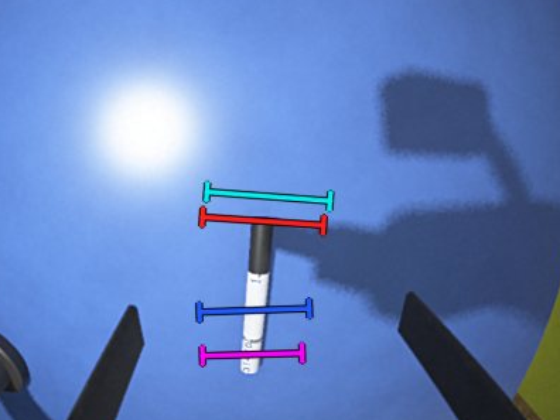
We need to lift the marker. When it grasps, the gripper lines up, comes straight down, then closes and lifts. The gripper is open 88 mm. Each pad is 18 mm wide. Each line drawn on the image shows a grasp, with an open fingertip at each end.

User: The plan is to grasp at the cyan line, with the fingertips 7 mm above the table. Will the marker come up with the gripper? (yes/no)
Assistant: no
